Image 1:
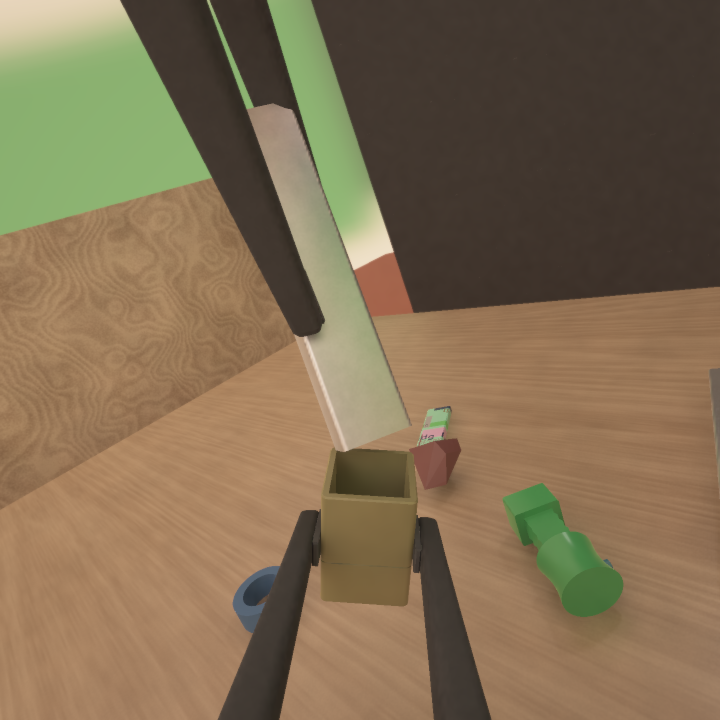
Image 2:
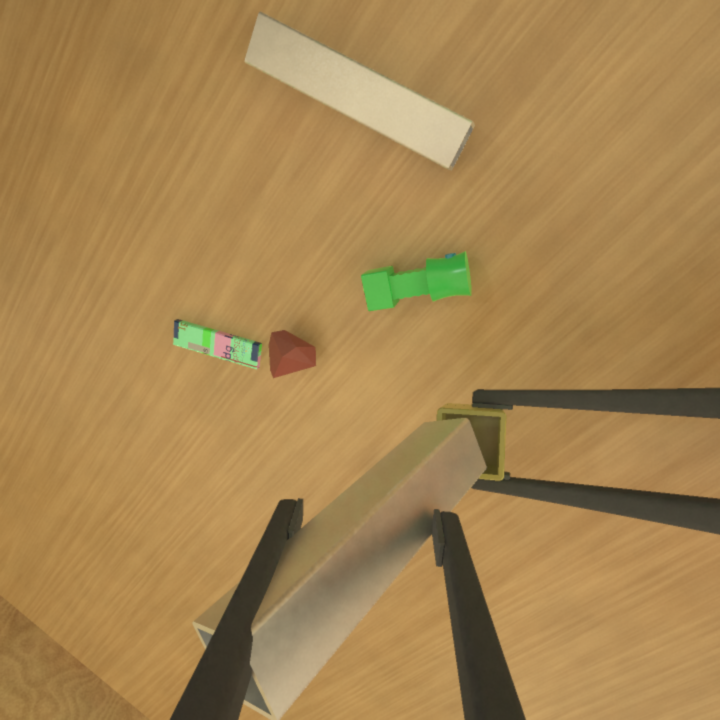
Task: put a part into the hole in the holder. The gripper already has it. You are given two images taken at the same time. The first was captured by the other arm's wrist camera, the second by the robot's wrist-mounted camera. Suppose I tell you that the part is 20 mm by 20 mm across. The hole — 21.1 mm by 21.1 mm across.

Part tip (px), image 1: (372, 438)
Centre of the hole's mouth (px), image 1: (370, 472)
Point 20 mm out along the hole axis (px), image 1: (374, 407)
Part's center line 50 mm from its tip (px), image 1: (312, 276)
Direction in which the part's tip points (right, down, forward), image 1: [0.35, 0.93, -0.08]
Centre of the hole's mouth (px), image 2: (469, 443)
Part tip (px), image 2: (453, 445)
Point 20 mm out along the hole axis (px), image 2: (468, 451)
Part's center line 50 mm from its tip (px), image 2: (369, 530)
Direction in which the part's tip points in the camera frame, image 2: [0.60, -0.36, 0.71]
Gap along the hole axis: 8 mm
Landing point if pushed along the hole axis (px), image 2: (454, 442)
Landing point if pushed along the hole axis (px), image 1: (371, 461)
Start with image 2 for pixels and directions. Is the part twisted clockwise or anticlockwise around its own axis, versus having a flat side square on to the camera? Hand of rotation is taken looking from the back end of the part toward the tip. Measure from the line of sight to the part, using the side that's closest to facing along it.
Clockwise
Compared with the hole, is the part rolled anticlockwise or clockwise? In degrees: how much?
Anticlockwise, 17°
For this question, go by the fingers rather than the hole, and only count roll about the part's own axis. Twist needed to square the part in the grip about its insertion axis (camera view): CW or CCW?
CW
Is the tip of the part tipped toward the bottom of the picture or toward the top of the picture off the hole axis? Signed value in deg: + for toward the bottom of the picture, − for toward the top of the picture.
-22
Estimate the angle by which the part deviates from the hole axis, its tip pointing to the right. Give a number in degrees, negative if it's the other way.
25
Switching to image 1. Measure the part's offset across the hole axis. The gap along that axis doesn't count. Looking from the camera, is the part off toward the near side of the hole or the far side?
Far side
